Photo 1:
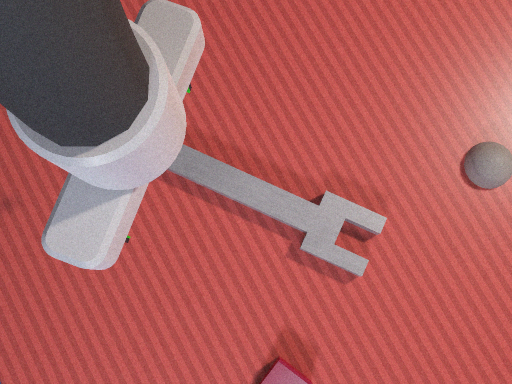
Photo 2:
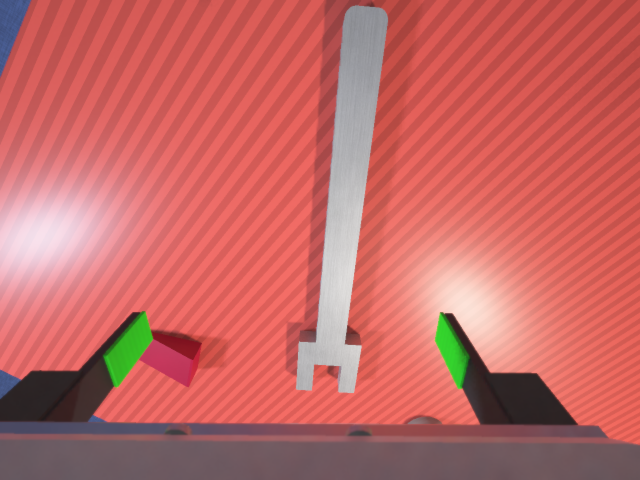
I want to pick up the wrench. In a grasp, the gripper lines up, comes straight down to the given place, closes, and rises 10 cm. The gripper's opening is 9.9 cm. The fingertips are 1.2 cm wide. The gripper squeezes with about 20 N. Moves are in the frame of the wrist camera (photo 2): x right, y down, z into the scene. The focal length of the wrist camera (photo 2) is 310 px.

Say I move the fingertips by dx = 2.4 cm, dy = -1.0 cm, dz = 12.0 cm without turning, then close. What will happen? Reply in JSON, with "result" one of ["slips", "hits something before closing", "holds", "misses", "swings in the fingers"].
{"result": "misses"}

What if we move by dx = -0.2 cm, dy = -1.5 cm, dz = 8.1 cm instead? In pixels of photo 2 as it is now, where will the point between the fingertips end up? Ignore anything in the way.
(301, 264)

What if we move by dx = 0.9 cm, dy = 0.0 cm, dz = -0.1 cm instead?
(318, 326)
